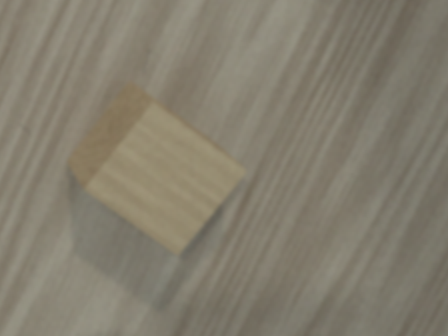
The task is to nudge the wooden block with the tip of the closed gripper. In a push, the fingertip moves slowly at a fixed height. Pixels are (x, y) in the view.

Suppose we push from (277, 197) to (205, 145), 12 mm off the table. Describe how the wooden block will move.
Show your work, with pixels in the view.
In the view, it goes mostly left.
The center of mass is at (153, 165).
The push's line passes above the center of mass.
Pushing left, above the center of mass, turns it counterclockwise.
Answer: It slides, and turns counterclockwise by about 30° (seen from above).
